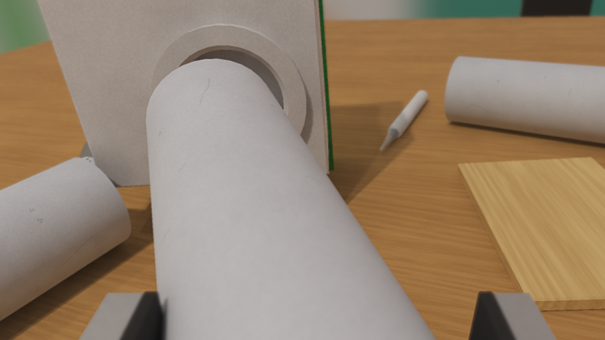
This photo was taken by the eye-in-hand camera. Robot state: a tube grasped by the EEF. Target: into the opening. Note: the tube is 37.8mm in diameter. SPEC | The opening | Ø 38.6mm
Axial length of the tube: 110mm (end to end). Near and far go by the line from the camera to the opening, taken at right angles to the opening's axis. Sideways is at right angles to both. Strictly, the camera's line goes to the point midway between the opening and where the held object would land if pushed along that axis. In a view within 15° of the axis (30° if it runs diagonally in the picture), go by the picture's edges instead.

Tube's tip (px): (214, 120)
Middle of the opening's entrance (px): (229, 105)
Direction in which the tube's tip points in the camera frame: [-0.34, -0.51, 0.79]
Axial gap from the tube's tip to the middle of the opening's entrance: 27.3 mm
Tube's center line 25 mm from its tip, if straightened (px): (192, 158)
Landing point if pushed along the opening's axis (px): (230, 91)
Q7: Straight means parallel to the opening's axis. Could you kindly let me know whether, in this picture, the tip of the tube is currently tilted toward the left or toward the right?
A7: The tip is tilted toward the left.
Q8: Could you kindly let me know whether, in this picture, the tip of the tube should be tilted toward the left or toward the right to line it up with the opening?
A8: The tip should be tilted toward the right.
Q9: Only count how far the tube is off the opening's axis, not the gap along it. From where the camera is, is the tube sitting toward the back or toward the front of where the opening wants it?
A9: front
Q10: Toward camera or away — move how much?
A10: 4.7 mm away from the camera.
